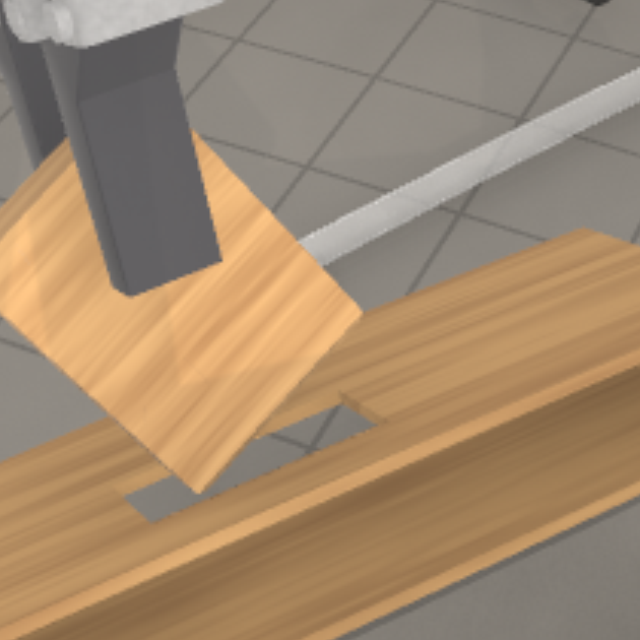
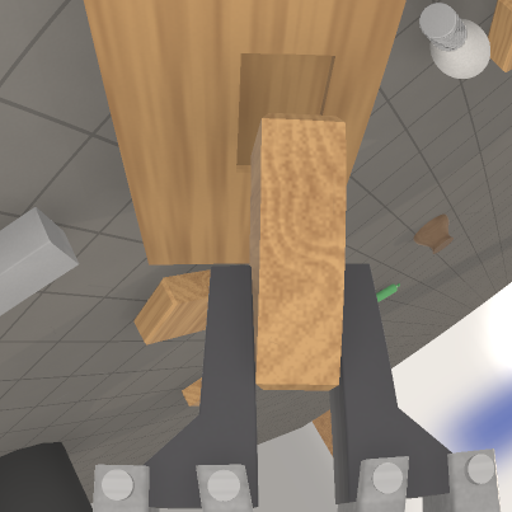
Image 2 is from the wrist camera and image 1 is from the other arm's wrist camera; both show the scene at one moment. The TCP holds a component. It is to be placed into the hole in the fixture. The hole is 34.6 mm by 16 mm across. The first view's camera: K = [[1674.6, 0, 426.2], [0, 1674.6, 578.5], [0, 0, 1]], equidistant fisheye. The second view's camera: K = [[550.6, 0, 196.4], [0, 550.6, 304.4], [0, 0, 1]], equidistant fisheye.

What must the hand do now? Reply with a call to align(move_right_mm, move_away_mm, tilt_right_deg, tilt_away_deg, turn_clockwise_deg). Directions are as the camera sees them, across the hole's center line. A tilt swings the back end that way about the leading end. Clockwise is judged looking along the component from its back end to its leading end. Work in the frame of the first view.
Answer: align(-4.3, -0.3, 27, 7, 0)

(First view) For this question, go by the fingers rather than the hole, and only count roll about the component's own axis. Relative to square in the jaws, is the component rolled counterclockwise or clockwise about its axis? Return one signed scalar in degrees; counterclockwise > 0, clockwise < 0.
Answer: -0.2
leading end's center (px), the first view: [267, 396]
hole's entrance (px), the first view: [249, 453]
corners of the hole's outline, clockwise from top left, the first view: [111, 485], [338, 390], [390, 421], [151, 524]
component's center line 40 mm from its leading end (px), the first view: [57, 188]
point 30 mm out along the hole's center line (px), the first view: [189, 243]
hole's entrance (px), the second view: [280, 120]
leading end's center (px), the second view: [291, 134]
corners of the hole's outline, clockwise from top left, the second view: [240, 53], [335, 55], [309, 172], [236, 172]
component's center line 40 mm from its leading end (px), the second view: [286, 358]
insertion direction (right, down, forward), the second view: [0.00, -0.93, 0.38]
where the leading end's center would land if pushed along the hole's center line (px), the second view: [287, 105]
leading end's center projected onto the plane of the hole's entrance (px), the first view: [280, 443]

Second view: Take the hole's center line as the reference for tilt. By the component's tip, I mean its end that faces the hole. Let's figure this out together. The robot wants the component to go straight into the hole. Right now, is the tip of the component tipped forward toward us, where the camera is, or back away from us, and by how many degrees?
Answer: Forward toward us, 26.6 degrees.

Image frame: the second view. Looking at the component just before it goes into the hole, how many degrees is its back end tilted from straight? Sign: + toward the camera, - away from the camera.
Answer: -26.6°

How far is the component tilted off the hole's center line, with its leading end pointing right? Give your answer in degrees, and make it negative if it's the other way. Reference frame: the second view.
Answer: 6.5

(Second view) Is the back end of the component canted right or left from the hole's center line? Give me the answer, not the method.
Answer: left
